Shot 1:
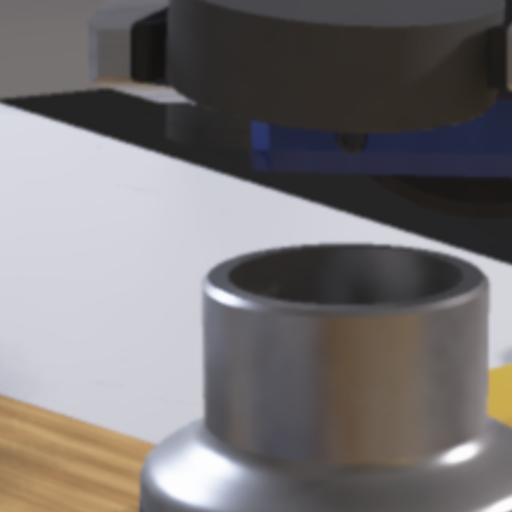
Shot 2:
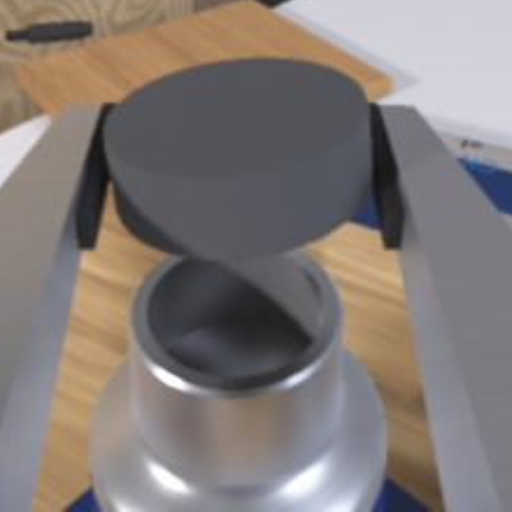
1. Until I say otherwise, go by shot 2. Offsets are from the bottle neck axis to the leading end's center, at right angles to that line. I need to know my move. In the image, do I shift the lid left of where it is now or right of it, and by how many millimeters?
Left of it, 2 mm

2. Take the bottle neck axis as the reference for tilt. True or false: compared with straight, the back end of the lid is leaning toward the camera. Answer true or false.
false

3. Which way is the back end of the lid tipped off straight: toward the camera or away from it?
The back end is tipped away from the camera.

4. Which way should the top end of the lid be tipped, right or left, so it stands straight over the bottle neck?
It should be tipped right.

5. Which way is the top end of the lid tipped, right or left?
It's tipped left.

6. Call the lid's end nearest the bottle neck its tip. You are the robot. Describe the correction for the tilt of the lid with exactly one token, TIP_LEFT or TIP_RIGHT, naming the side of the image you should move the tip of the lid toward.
TIP_LEFT
